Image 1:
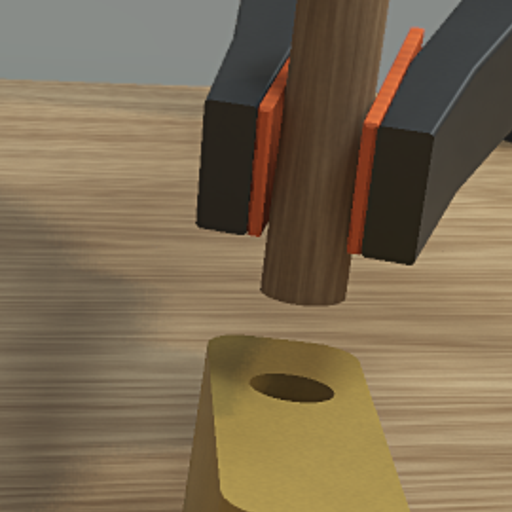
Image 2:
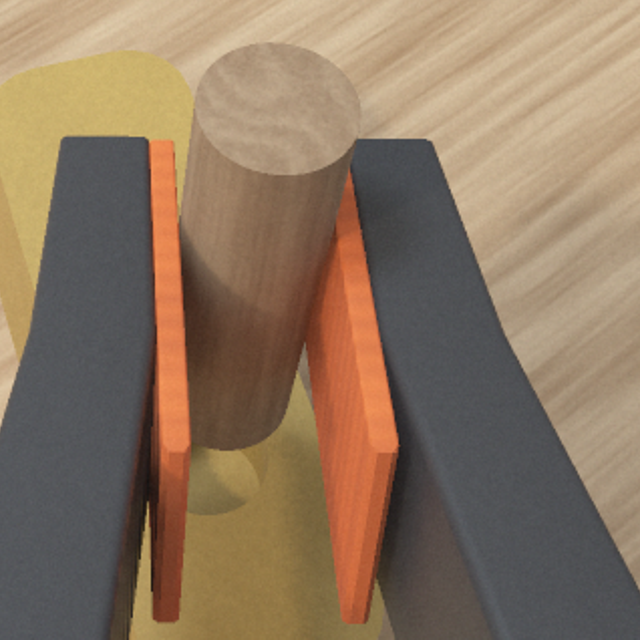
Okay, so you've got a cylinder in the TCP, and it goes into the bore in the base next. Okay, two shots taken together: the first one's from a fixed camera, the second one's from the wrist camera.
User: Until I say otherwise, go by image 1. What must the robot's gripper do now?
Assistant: Move the cylinder 0.7 mm right. Then guide it straight in.
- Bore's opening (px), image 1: x=291, y=387
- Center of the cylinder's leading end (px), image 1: x=302, y=292
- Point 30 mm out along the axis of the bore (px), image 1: x=325, y=188
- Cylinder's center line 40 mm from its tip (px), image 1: x=341, y=12
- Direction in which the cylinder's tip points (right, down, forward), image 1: [-0.05, 0.92, 0.40]
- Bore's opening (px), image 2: x=205, y=455
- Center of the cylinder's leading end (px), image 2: x=223, y=390
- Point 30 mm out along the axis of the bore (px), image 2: x=227, y=308
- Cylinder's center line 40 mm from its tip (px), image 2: x=273, y=132
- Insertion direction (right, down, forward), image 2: [-0.02, 0.59, 0.81]
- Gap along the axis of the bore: 14.5 mm
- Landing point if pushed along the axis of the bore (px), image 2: x=212, y=455
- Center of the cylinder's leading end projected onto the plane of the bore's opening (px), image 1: x=286, y=386
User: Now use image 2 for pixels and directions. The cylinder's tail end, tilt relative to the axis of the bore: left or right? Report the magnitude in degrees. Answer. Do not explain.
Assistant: Right, 1°
